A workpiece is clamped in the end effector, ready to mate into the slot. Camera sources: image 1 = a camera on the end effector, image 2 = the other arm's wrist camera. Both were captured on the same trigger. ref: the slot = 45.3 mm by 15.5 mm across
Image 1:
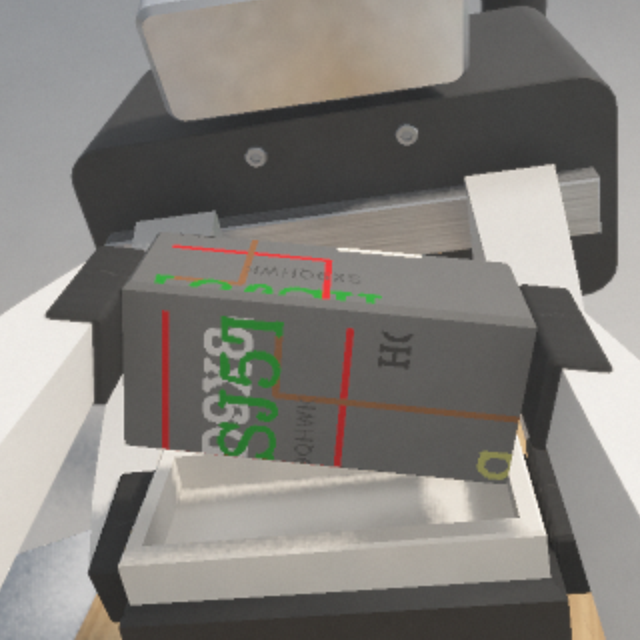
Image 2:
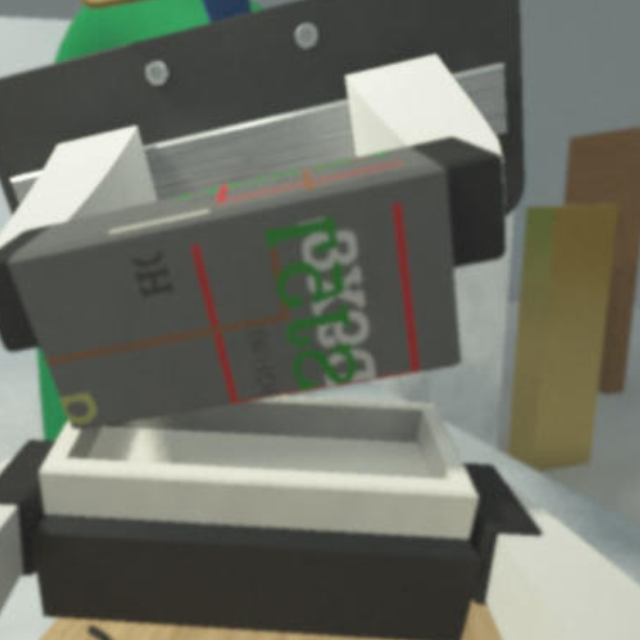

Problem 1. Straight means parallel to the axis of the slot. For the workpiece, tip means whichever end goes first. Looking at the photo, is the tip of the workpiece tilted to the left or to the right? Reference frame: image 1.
To the left.
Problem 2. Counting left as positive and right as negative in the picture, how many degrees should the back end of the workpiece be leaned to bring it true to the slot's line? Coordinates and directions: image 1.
14°
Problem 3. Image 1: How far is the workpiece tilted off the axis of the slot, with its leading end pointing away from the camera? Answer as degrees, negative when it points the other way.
3
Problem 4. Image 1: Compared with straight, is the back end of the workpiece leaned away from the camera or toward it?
Toward the camera
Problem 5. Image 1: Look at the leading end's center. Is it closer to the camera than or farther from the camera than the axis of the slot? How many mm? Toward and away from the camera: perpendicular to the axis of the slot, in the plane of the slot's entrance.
0.1 mm farther
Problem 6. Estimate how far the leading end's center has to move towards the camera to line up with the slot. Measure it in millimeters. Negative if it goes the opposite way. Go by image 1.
0.1
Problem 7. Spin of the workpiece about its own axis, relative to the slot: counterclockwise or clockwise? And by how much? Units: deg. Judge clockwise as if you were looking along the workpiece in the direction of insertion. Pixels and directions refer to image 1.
1 degree counterclockwise
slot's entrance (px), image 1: x=327, y=483
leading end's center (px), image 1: x=316, y=427
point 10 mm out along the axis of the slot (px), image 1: x=314, y=418
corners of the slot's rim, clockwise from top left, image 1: x=174, y=457, x=496, y=427, x=519, y=517, x=141, y=546
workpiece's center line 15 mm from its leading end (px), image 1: x=325, y=322
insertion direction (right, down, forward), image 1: [0.18, 0.94, 0.29]
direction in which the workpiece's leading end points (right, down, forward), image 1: [-0.07, 0.95, 0.32]
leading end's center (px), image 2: x=260, y=373
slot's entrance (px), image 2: x=257, y=432
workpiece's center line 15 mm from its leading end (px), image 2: x=233, y=256
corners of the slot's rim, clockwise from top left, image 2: x=99, y=393, x=422, y=410, x=452, y=479, x=65, y=458
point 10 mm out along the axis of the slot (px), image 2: x=261, y=363
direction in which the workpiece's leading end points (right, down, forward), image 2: [0.22, 0.89, 0.40]
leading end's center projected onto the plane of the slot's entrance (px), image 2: x=257, y=432
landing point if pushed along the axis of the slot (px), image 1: x=328, y=483
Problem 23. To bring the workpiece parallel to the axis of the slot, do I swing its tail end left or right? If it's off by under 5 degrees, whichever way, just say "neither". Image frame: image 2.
right
